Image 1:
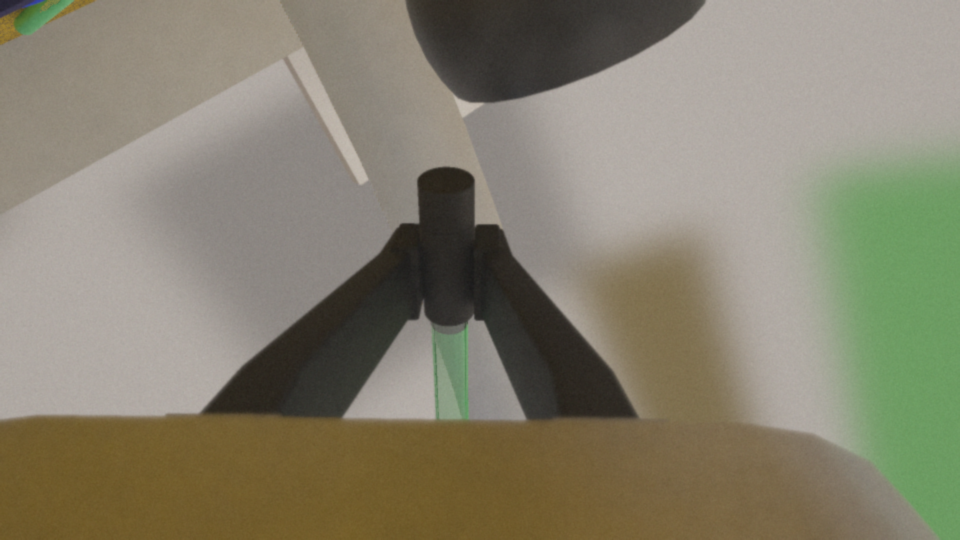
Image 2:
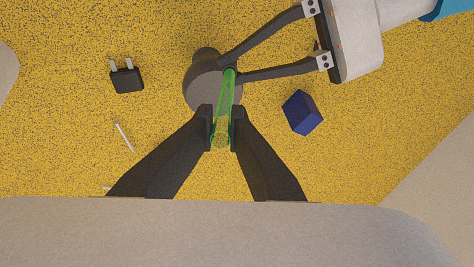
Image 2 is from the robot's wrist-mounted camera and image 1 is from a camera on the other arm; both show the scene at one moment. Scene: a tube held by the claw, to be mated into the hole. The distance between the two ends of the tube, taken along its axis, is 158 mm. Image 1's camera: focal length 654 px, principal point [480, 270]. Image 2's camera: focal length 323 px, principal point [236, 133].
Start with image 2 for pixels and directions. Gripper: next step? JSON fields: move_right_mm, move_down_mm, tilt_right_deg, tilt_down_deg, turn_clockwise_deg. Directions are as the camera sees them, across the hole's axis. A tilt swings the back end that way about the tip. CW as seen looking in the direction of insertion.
{"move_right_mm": 0.0, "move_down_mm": 0.0, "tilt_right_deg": 0, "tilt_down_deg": 0, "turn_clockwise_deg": 0}
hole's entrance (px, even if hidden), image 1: [449, 309]
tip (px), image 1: [449, 322]
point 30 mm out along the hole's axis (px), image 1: [451, 382]
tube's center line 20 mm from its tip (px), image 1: [450, 370]
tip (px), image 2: [229, 73]
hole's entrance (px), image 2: [229, 72]
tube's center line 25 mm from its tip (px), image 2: [228, 80]
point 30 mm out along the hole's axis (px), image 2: [228, 80]
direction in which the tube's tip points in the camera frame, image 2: [0.01, -0.40, 0.92]
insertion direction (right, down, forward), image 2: [0.01, -0.40, 0.92]
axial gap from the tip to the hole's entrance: 0.5 cm
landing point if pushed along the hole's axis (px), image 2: [229, 72]
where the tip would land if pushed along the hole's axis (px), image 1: [449, 309]
